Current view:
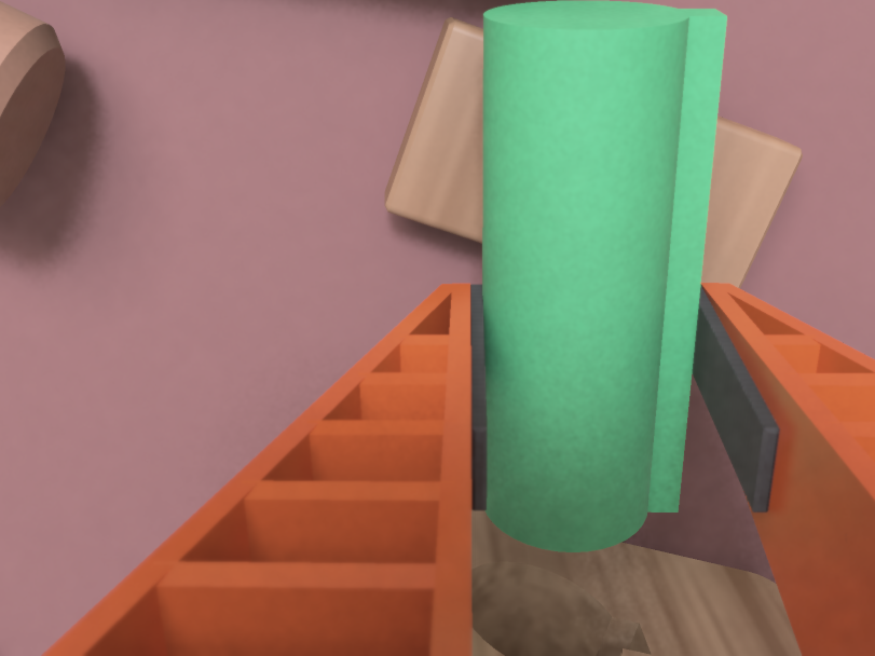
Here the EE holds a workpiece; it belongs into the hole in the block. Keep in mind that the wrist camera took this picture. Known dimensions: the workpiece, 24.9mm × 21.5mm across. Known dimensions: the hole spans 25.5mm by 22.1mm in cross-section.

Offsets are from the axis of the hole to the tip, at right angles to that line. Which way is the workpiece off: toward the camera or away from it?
Away from the camera, 5.5 mm.

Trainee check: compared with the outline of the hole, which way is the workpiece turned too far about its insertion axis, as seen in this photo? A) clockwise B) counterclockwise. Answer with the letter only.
A

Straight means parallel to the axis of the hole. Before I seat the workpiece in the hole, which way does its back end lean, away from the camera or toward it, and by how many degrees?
Toward the camera, by 11 degrees.

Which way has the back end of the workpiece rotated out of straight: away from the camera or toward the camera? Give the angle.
Toward the camera, 11°

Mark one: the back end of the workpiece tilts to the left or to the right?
left

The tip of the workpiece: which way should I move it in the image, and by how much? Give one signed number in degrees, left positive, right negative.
15°

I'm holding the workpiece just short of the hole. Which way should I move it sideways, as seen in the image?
Right.
